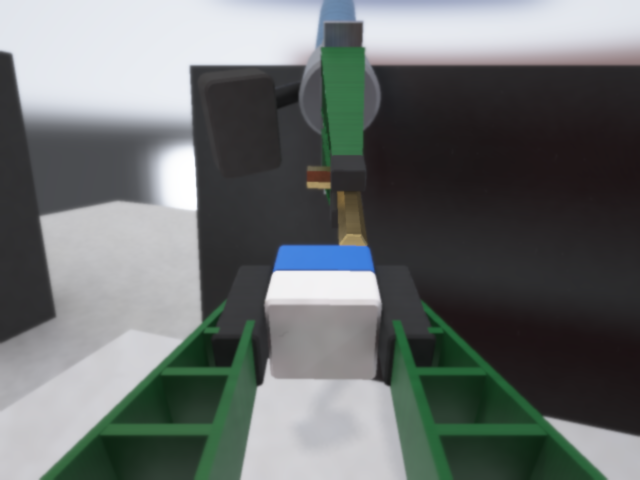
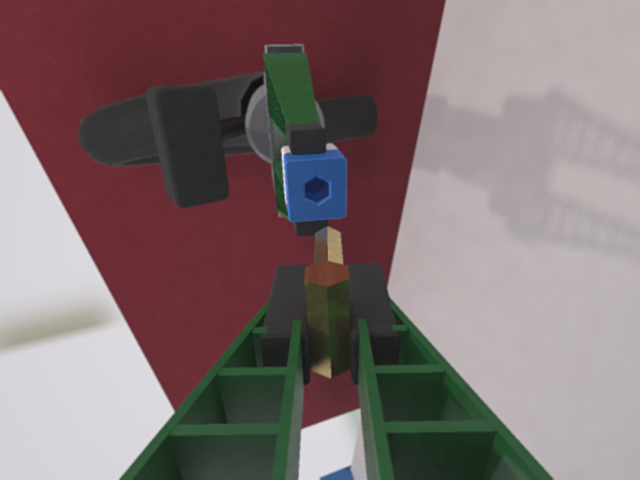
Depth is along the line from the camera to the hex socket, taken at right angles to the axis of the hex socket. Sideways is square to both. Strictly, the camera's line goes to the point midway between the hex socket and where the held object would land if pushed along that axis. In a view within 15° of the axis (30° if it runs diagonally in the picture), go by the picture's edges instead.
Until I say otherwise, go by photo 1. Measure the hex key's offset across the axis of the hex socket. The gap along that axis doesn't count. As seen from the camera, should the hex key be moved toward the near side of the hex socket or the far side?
near
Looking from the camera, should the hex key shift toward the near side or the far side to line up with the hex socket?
Near side
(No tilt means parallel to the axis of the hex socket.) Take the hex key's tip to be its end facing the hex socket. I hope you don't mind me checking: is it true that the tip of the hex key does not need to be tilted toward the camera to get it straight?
No
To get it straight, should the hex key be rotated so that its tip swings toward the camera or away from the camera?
Toward the camera
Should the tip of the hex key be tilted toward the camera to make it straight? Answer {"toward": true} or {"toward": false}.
{"toward": true}
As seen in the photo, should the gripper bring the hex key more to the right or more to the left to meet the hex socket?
It should bring it more to the left.
